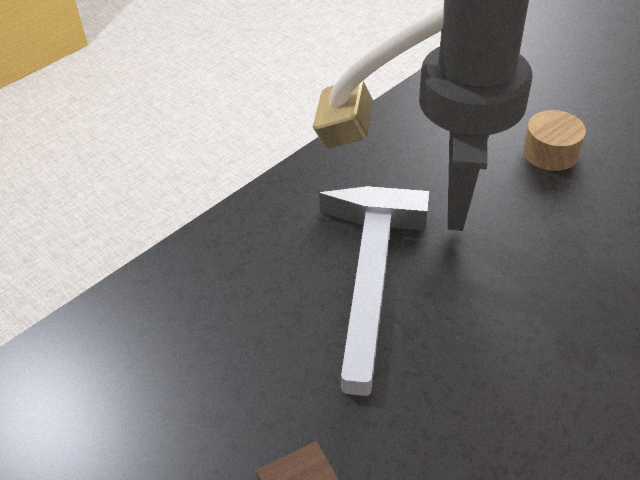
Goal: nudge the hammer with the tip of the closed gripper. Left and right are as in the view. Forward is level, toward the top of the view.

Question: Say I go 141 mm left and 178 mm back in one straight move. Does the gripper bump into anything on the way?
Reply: Yes
